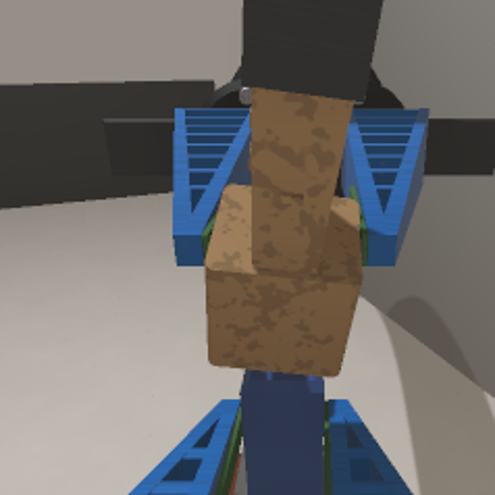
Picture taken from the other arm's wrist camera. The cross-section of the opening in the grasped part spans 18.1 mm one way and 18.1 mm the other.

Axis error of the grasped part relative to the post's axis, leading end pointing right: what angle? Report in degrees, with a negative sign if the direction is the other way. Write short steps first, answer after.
Leading end at (278, 325)
30 mm back along its center line: (294, 170)
If it were straight, that would be at (271, 145)
The difference has a component of 21.4 px right
At about 7.03 px/mm, that's 21.4 / 7.03 = 3.0 mm
Its tail end leans asin(3.0 / 30) = 6° that way, so its leading end points left
Final answer: -6

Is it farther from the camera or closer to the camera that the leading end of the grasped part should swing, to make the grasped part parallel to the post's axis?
Closer

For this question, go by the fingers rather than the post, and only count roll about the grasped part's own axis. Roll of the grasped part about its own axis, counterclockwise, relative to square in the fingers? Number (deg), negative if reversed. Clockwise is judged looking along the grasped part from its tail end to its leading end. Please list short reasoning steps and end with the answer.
Across its leading end, its midline runs from (216, 319) to (339, 332)
Square in the fingers, that would run from (216, 320) to (339, 331)
So it's rolled about 1° clockwise
Final answer: -1

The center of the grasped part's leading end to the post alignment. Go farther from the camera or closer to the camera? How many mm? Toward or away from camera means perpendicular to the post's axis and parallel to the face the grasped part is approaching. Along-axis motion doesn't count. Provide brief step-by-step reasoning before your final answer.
Leading end at (278, 325), post at (283, 363)
Gap along the axis ≈ 15.0 mm
Pushed straight on, it lands at (281, 396)
Its miss has a component of 33.1 px closer to the camera
Scale that way ≈ 2.66 px/mm
Offset = 33.1 / 2.66 = 12.4 mm
Final answer: 12.4 mm farther
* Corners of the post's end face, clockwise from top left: (256, 348), (315, 348), (314, 380), (249, 380)
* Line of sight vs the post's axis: 60°
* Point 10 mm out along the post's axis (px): (282, 320)
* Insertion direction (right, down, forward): [0.00, 0.88, 0.47]
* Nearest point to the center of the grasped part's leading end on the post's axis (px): (281, 297)
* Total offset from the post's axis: 12.5 mm
